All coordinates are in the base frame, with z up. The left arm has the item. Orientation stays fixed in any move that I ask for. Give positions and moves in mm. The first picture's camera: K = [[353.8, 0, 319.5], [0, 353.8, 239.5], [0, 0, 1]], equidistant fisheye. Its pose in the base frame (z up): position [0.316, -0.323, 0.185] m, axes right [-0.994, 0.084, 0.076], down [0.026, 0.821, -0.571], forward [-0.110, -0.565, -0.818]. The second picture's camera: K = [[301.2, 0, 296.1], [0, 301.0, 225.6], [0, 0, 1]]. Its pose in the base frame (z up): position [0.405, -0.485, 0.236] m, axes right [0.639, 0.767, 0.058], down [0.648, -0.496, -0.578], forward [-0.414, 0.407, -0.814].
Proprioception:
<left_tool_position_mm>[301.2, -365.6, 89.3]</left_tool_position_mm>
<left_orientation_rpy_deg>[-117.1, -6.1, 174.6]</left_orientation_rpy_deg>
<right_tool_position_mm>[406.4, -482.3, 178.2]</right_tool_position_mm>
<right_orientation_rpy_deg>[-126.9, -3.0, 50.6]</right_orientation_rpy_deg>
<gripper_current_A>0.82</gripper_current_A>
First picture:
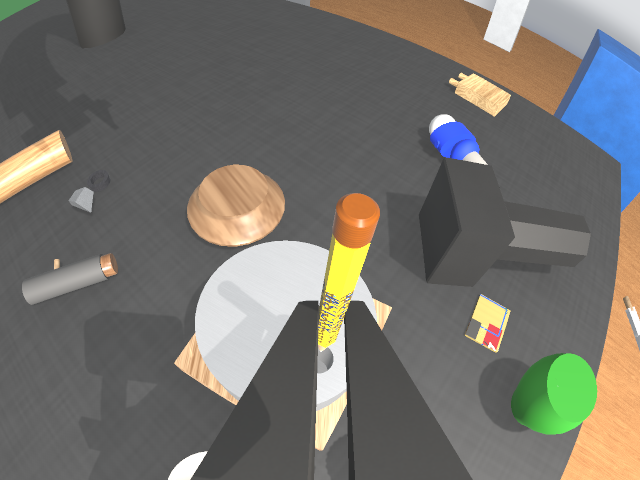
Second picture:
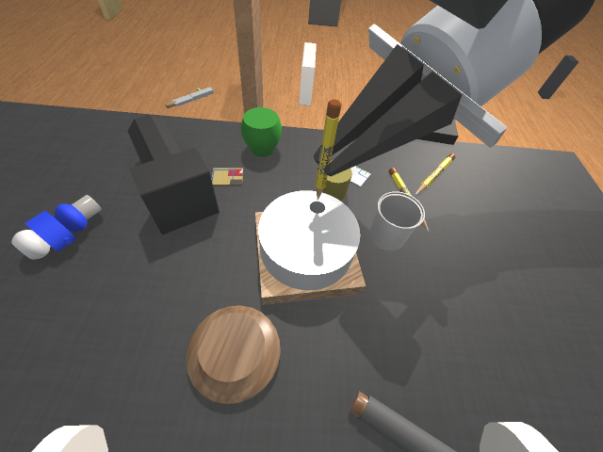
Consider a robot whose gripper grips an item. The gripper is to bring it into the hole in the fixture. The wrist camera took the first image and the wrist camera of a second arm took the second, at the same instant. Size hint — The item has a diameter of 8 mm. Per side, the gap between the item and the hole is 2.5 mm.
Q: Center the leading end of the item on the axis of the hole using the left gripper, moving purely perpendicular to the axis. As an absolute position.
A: [301.8, -365.1, 89.3]

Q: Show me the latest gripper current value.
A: 0.82 A

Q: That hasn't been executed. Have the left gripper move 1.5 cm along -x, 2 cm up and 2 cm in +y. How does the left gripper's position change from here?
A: [-15.0, 20.0, 20.0]
